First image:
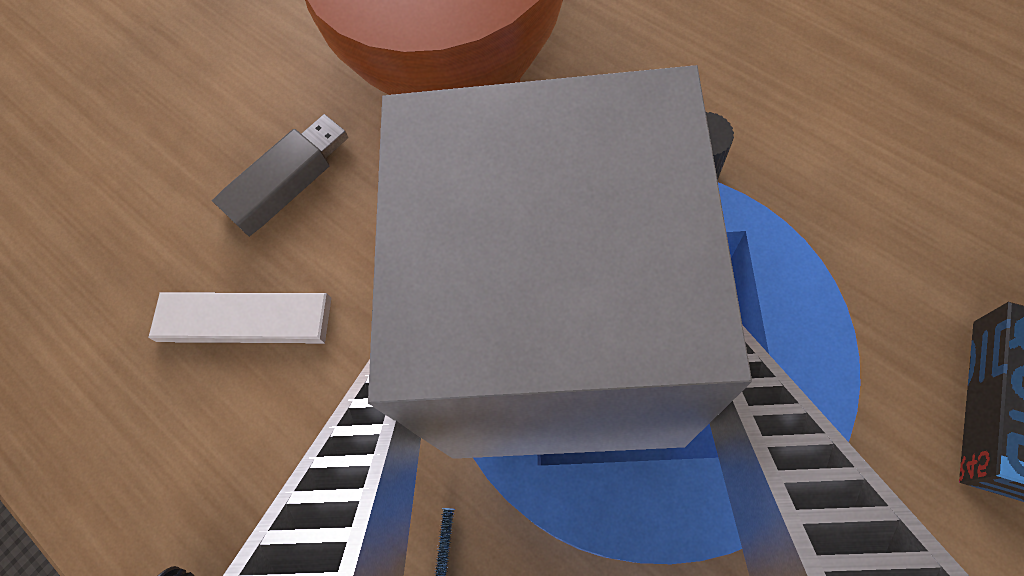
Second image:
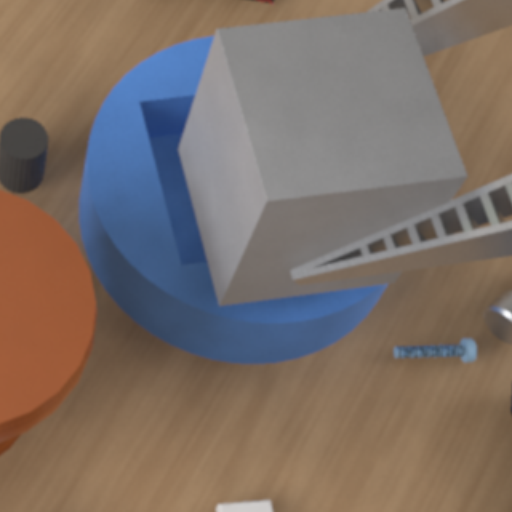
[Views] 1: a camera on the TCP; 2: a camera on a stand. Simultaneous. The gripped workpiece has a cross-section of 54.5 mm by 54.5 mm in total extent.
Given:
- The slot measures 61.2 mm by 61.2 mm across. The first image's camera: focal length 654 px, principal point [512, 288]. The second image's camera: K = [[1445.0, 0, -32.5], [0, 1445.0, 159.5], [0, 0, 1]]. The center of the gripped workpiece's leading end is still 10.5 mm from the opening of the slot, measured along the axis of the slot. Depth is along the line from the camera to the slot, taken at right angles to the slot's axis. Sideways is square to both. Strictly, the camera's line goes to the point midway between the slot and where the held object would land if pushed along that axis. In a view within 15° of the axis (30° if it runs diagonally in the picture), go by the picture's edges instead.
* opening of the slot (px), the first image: [647, 341]
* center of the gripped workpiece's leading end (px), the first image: [560, 342]
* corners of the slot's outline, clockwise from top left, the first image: [527, 245], [745, 230], [788, 454], [537, 465]
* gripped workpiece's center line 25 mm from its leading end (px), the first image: [555, 309]
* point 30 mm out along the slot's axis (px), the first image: [662, 301]
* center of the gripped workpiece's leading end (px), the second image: [283, 214]
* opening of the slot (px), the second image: [252, 169]
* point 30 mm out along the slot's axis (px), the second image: [270, 119]
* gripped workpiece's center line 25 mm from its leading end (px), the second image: [302, 175]
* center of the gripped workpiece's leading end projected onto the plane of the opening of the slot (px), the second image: [276, 230]
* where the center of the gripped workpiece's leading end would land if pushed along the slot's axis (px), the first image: [560, 354]
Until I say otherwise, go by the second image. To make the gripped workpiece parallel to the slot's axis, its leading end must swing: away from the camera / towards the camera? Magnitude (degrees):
1° towards
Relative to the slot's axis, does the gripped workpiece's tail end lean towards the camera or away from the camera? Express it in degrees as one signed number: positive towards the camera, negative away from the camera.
+1
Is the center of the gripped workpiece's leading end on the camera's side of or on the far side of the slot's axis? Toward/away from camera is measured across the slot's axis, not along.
camera's side
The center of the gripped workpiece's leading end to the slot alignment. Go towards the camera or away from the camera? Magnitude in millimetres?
18.2 mm away
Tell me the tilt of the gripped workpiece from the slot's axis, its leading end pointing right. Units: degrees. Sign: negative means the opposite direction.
-1
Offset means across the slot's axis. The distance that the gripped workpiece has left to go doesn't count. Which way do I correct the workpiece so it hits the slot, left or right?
left
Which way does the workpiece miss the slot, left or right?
right
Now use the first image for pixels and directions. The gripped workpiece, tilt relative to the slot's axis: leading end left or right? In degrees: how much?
1° right
